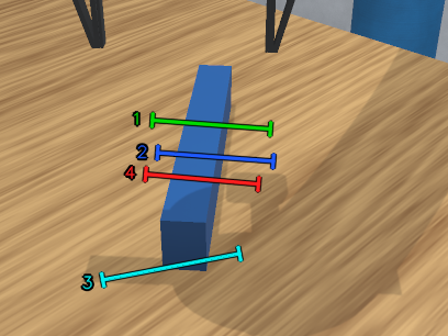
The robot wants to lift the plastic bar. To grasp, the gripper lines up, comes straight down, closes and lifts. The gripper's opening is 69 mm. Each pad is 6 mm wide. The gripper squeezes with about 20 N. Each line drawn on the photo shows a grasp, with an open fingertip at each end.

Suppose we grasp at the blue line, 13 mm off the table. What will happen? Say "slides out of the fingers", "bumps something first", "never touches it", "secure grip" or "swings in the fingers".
secure grip
